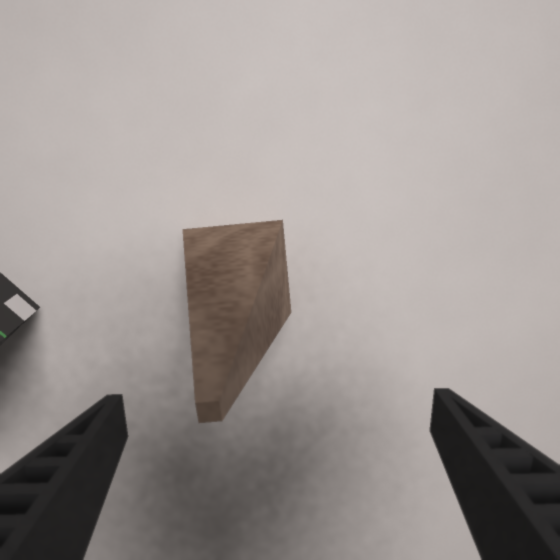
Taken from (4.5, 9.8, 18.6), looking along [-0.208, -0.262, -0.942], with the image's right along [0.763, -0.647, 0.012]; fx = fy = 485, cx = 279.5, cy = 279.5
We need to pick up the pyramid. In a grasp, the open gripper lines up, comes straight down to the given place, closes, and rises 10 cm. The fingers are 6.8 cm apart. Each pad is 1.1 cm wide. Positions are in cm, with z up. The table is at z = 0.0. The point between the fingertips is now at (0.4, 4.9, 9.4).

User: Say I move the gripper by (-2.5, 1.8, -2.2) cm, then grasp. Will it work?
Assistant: Yes

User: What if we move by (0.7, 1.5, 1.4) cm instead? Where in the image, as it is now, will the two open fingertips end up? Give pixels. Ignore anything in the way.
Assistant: (70, 390) and (439, 384)
